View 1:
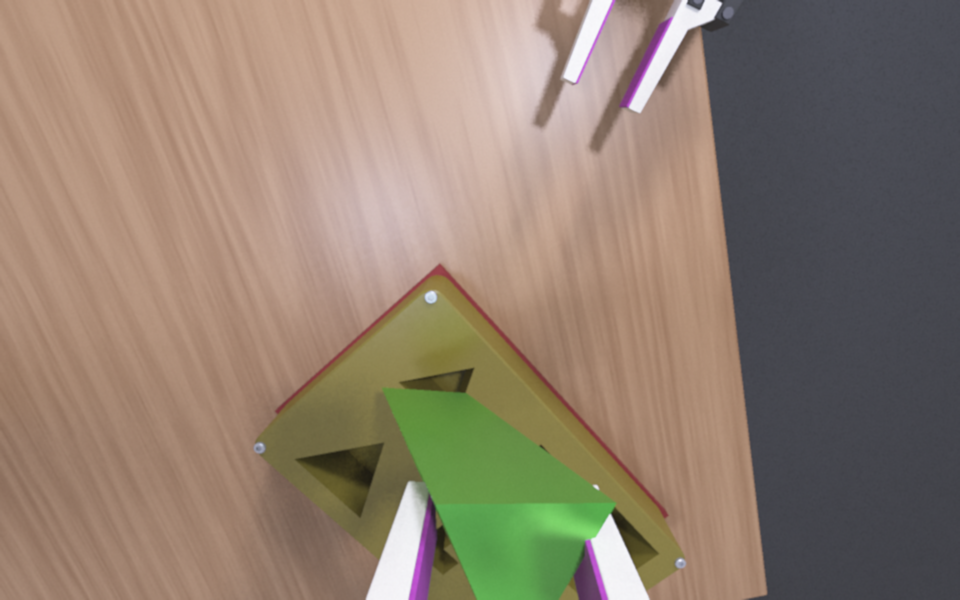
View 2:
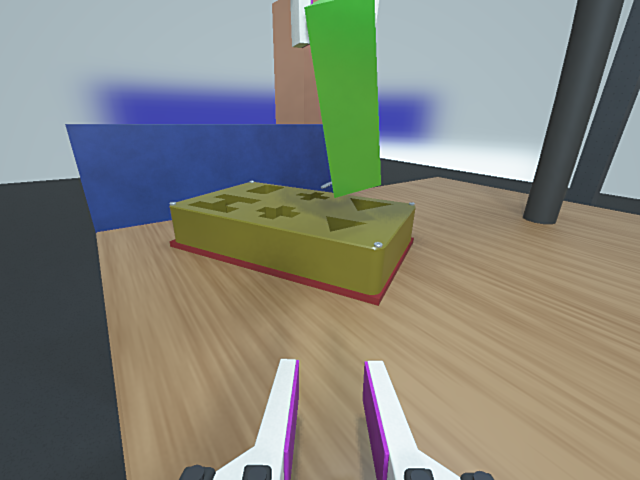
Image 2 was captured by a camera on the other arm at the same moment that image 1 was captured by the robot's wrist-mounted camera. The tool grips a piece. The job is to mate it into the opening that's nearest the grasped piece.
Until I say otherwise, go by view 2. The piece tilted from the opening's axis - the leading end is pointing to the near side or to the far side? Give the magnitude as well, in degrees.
far side, 20°

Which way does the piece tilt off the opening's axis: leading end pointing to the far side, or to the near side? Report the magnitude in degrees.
far side, 20°

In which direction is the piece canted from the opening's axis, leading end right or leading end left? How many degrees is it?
right, 9°

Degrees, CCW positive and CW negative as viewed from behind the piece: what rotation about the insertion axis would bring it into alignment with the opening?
21°

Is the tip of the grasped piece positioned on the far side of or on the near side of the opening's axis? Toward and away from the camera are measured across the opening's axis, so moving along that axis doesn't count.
near side

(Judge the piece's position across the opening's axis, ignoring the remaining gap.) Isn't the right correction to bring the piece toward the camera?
No
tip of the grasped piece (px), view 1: (422, 415)
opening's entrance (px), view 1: (441, 395)
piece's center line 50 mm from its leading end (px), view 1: (444, 446)
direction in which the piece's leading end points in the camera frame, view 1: [-0.30, 0.00, 0.95]
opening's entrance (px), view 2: (341, 223)
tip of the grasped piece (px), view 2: (353, 184)
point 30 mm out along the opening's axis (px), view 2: (342, 192)
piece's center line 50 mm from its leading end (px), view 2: (347, 129)
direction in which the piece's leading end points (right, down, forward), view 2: [0.16, 0.73, 0.66]
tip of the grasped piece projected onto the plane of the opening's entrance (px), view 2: (350, 225)
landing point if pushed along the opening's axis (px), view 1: (430, 382)
